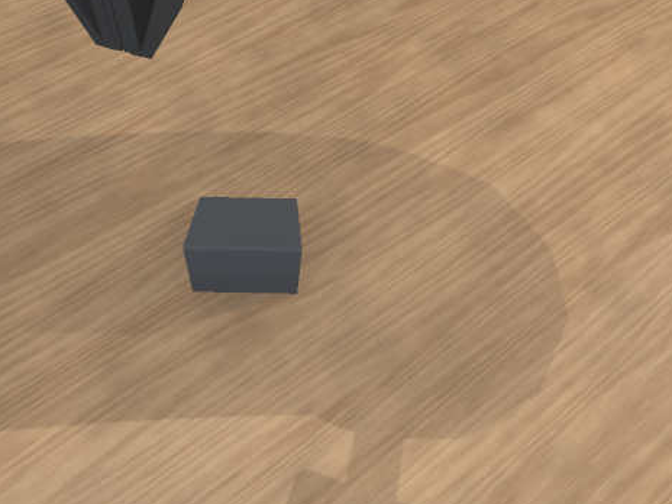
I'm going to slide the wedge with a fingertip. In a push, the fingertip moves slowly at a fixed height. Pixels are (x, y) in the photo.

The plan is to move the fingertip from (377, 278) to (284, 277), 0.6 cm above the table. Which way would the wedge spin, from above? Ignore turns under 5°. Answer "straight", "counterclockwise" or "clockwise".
clockwise
